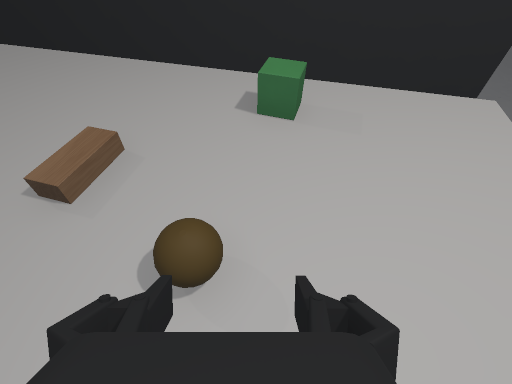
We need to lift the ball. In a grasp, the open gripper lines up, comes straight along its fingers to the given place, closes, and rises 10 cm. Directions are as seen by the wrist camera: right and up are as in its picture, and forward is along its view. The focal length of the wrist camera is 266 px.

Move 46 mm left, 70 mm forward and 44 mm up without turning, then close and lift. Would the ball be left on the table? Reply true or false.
true

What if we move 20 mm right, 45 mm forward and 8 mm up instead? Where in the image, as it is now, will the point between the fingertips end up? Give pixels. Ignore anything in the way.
(266, 259)

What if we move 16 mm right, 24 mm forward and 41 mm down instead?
(261, 345)
